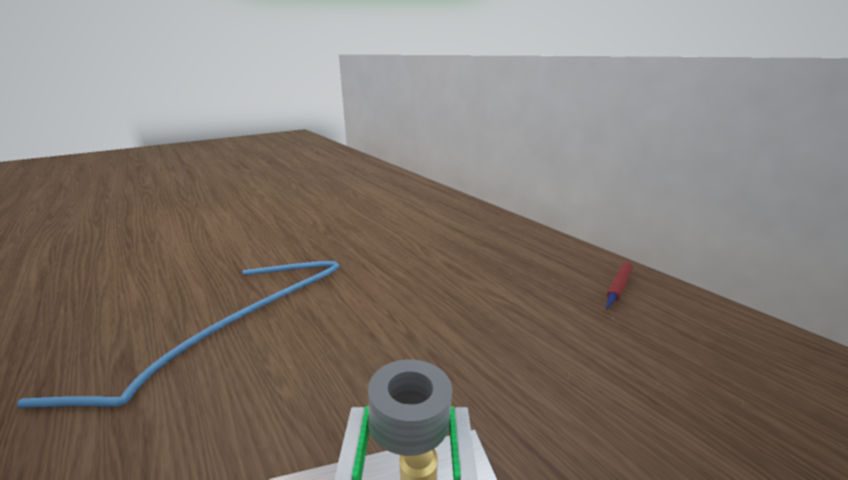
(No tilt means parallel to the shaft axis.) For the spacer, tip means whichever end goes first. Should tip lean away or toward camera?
away

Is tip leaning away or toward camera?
toward

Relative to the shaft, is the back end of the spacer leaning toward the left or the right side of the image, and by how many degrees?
Toward the right side, 3 degrees

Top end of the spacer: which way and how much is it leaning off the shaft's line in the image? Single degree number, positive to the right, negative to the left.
3°

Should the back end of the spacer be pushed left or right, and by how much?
Left, 3°

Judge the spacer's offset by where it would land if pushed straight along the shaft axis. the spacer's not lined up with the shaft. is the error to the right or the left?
to the left

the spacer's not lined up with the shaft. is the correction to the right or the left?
to the right

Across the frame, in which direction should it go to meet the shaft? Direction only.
right
